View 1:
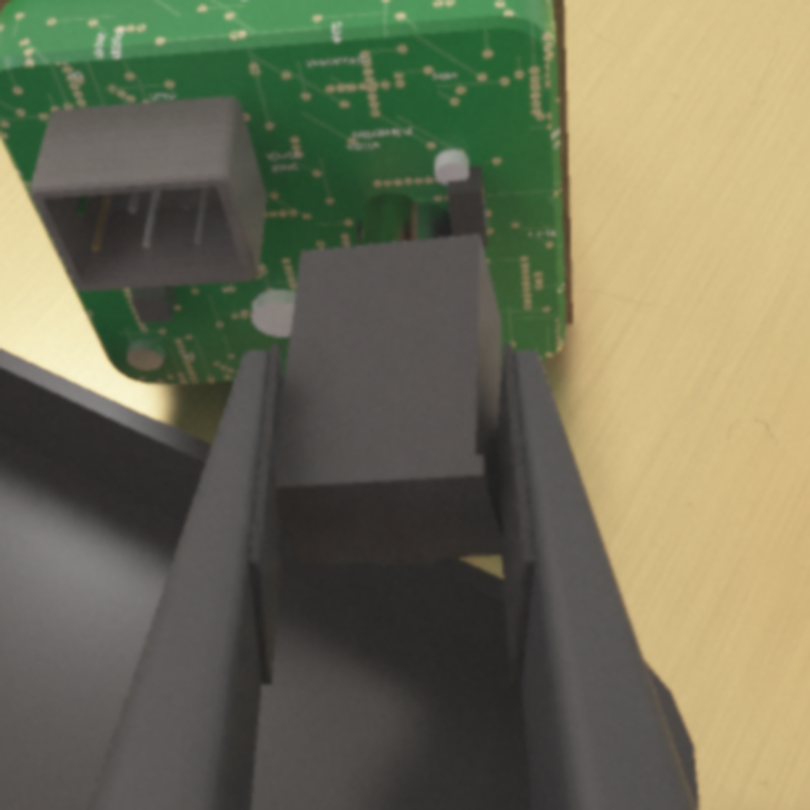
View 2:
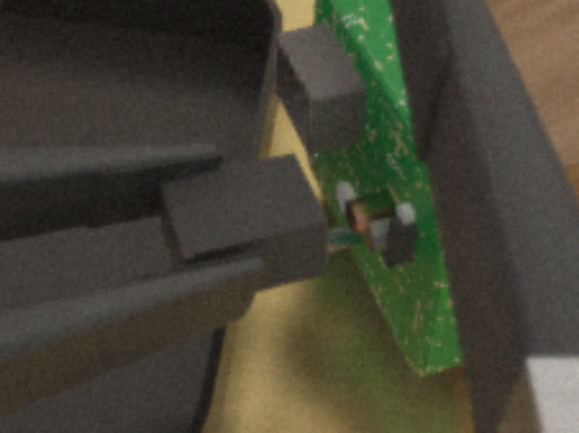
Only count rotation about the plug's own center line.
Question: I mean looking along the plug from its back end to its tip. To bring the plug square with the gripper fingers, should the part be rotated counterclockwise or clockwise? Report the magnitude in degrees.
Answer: Clockwise, 12°
